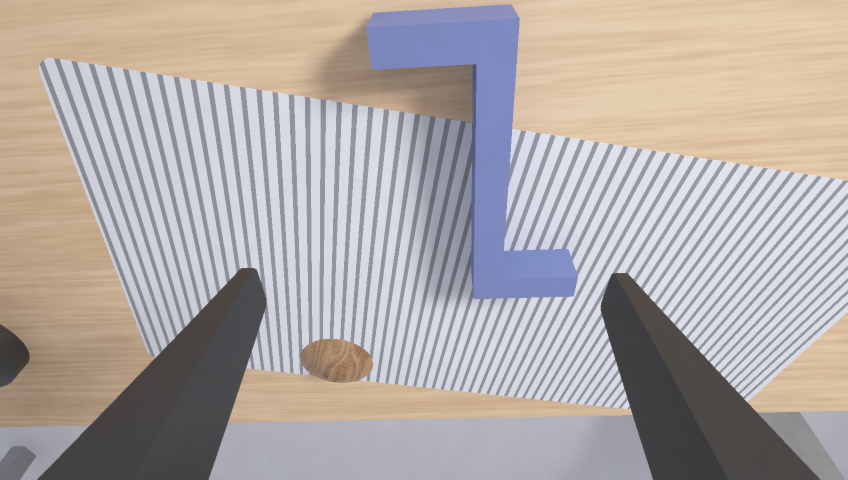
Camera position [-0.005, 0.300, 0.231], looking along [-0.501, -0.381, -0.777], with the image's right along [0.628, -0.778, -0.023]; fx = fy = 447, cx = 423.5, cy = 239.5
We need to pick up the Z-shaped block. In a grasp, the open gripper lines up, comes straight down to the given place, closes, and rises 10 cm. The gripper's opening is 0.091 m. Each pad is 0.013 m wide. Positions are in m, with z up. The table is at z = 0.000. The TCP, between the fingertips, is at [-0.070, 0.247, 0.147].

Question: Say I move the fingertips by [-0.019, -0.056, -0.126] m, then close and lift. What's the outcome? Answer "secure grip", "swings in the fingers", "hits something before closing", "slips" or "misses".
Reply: secure grip
